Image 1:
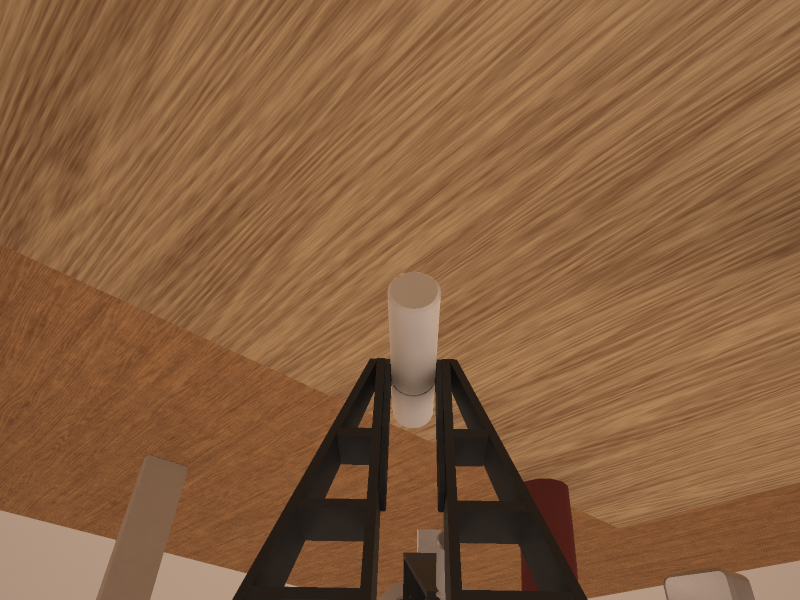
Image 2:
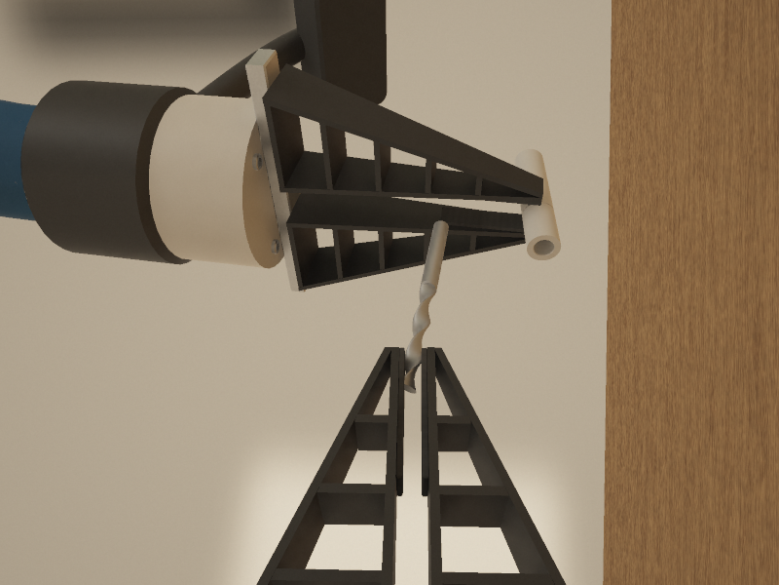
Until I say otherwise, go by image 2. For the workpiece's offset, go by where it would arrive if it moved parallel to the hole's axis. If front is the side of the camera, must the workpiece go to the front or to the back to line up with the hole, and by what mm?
To the back, 12.3 mm.
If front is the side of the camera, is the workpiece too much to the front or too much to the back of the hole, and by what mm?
Too much to the front, 12.3 mm.
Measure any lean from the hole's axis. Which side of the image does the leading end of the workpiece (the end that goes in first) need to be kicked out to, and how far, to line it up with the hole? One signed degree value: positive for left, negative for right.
6°
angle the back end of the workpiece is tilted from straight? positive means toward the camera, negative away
+3°
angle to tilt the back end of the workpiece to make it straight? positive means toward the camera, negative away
-3°
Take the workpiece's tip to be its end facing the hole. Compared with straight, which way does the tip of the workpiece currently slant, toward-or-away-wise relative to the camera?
Away from the camera
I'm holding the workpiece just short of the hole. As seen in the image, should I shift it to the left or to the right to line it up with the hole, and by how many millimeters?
To the right, 28.9 mm
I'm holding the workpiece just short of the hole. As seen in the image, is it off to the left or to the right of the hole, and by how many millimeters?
To the left, 28.9 mm
